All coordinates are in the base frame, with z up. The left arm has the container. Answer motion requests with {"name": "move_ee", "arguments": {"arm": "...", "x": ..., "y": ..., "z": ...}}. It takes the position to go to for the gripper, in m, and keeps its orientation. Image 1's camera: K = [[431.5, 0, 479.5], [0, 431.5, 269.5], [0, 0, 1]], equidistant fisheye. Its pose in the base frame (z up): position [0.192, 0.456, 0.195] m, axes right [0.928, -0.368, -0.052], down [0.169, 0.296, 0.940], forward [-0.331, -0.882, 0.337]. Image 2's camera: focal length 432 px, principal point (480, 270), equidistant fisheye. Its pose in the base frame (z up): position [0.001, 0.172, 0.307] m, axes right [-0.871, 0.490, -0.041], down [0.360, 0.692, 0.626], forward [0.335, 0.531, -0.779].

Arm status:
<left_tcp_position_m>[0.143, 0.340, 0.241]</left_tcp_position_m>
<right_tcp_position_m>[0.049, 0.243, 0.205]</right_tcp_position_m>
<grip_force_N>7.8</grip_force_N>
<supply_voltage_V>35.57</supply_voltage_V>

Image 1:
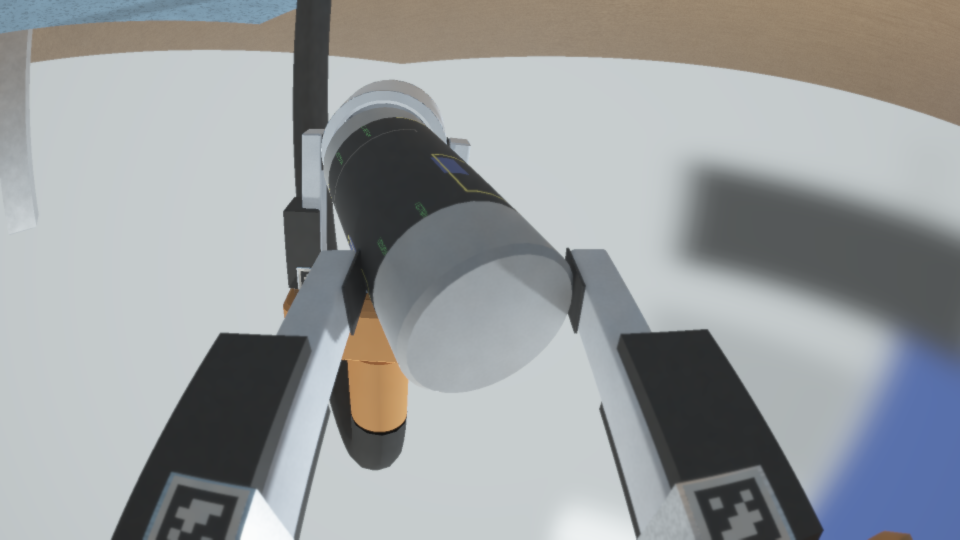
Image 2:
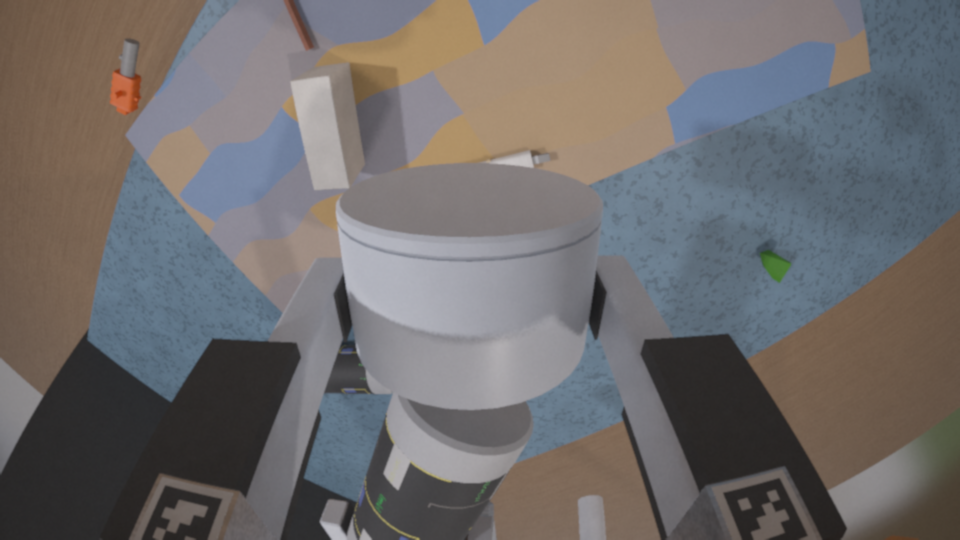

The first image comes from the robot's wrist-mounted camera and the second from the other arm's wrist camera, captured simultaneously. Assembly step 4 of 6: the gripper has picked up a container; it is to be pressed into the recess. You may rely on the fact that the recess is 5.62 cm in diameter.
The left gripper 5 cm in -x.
{"name": "move_ee", "arguments": {"arm": "left", "x": 0.093, "y": 0.340, "z": 0.241}}

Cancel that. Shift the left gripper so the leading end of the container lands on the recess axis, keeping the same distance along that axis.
{"name": "move_ee", "arguments": {"arm": "left", "x": 0.141, "y": 0.339, "z": 0.248}}
